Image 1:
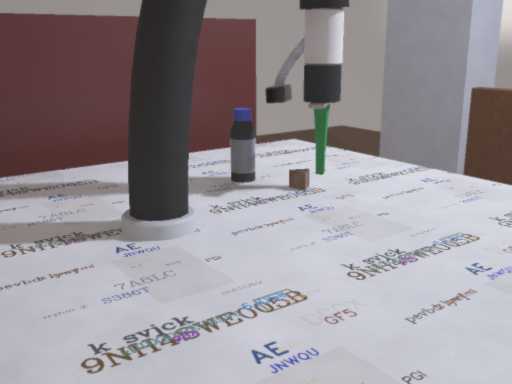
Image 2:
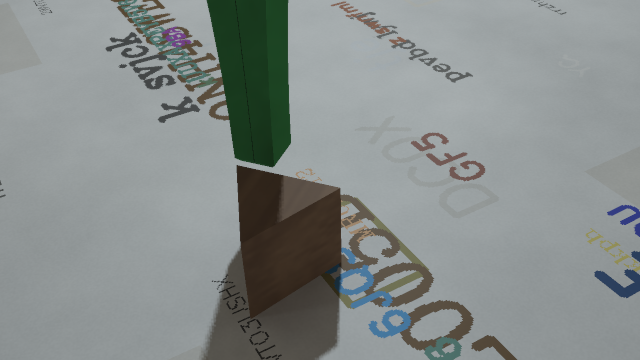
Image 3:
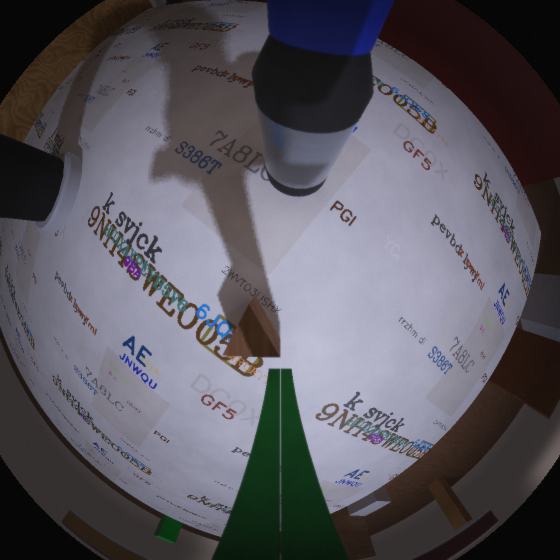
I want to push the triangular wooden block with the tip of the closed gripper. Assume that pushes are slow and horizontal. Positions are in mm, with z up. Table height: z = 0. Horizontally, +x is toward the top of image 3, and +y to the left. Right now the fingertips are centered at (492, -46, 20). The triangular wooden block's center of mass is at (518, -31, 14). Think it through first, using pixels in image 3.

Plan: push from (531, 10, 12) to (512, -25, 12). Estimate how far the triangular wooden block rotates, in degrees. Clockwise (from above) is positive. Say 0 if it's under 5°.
Center of mass: (253, 331)
Path: (187, 307) to (245, 340)
Looking along the push, its line passes 8 mm right of the center of mass.
Pushing on the right turns it counterclockwise.
Answer: -36
